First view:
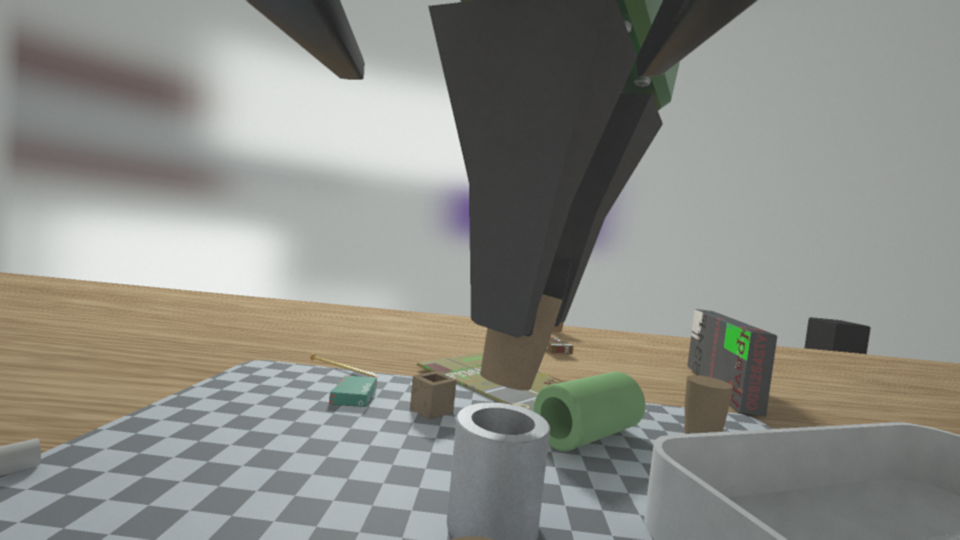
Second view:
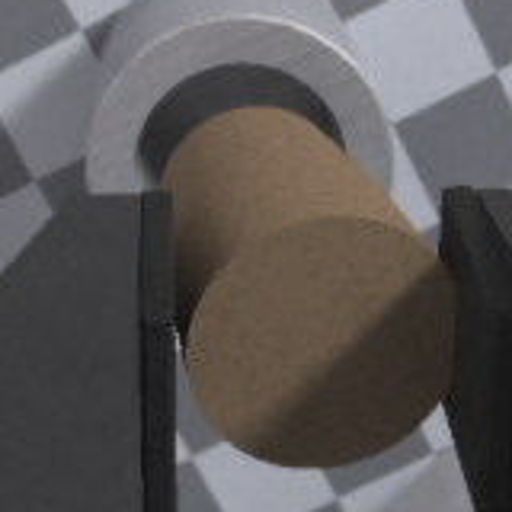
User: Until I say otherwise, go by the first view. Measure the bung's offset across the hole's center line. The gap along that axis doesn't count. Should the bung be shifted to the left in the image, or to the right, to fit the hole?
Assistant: It should be shifted to the right.
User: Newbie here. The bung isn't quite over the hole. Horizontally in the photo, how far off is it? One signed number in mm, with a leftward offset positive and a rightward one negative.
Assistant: +1 mm
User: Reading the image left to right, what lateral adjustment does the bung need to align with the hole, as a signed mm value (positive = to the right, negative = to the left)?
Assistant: +1 mm
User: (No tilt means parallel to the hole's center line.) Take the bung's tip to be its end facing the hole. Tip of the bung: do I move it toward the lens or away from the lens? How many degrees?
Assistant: Away from the lens, 5°
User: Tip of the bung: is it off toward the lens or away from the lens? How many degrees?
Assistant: Toward the lens, 5°
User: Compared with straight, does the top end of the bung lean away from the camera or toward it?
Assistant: away
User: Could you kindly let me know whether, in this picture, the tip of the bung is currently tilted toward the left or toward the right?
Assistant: The tip is tilted toward the left.
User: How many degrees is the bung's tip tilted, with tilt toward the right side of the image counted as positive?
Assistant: -9°
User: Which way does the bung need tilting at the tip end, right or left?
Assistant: Right
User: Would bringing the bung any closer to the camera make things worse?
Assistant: No
